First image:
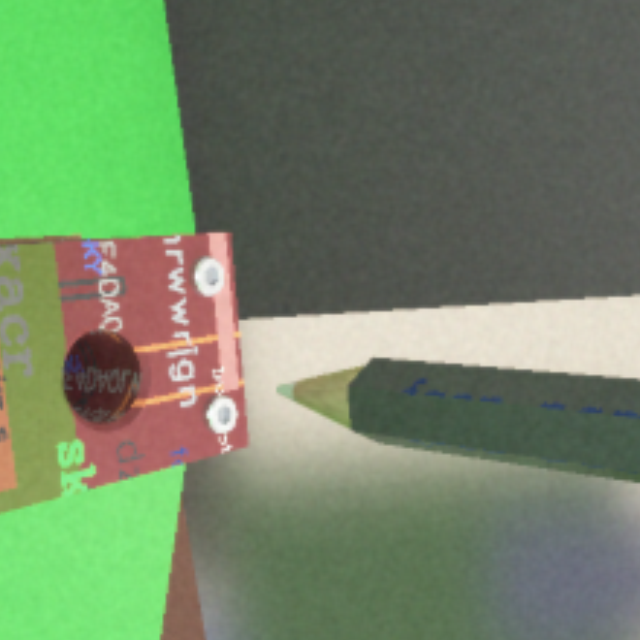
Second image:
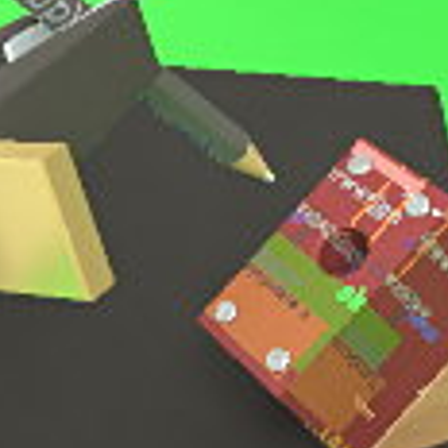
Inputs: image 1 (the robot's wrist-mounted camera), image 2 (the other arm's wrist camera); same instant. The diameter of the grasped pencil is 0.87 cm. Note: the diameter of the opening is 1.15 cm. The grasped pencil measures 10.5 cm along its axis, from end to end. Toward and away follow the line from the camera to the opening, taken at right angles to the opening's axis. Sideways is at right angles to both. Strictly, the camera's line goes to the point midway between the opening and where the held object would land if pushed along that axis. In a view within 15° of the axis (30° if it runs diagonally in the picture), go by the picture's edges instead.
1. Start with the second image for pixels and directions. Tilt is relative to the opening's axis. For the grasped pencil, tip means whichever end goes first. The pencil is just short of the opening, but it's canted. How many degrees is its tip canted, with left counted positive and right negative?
-5°
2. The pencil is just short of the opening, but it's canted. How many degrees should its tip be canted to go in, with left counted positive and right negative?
+5°
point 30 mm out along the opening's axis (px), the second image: x=269, y=175
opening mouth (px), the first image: x=107, y=377
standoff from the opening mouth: 28.7 mm
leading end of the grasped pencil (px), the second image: x=272, y=179
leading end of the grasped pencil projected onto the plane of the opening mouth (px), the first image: x=106, y=377
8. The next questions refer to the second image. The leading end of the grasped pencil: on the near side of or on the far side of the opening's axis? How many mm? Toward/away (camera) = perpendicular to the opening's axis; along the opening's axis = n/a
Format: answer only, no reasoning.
near side, 0.1 mm
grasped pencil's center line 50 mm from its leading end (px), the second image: x=122, y=59
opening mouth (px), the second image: x=341, y=250
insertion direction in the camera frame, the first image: [-0.81, -0.07, 0.58]
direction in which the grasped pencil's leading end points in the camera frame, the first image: [-0.76, -0.10, 0.65]
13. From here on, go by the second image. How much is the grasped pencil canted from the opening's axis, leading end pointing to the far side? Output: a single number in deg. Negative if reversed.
1
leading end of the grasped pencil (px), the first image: x=279, y=389
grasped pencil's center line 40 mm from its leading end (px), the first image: x=597, y=426
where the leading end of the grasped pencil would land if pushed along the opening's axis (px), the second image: x=341, y=250
